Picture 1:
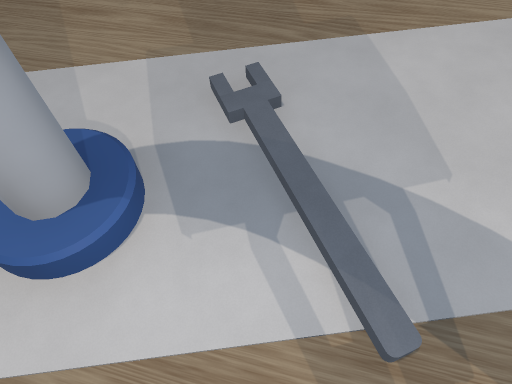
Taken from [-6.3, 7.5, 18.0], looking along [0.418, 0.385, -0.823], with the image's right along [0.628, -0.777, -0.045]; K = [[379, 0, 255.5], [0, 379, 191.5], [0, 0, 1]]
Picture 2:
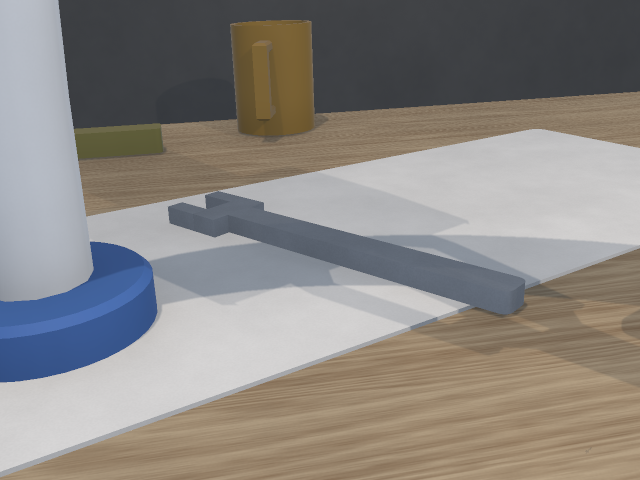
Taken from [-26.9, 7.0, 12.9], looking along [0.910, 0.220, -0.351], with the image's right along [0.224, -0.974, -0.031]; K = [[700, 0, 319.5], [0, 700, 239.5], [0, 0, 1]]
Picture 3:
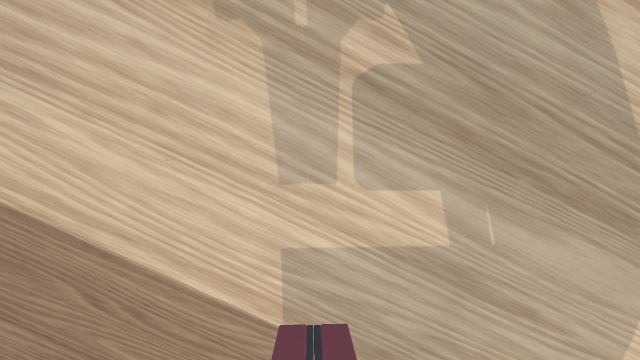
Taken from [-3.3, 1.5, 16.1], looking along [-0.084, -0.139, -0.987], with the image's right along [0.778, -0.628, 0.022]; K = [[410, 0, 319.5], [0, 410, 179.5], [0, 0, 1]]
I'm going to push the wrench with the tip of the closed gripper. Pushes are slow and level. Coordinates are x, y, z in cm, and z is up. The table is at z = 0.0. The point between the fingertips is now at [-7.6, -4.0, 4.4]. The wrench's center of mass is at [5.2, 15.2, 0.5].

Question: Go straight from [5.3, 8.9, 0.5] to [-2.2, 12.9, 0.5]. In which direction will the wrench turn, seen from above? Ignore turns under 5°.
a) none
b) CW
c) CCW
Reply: b
